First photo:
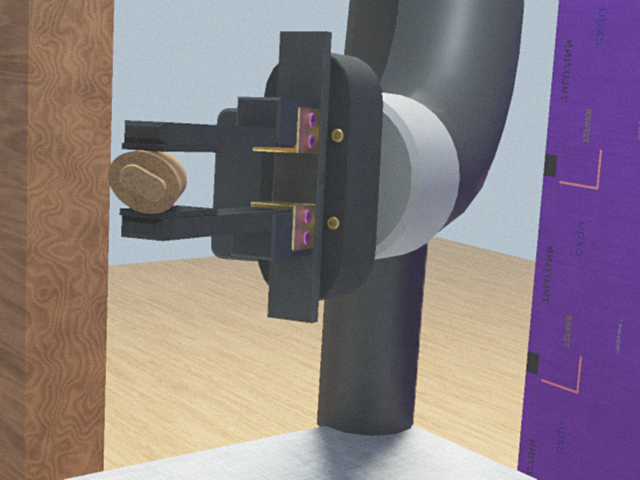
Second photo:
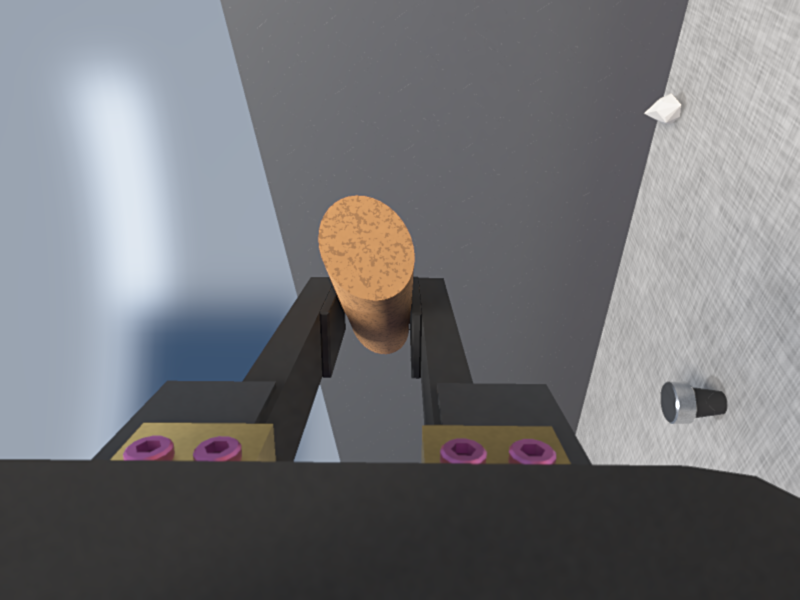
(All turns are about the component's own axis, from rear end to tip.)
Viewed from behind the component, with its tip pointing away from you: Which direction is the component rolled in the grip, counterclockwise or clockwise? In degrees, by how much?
Counterclockwise, 28°
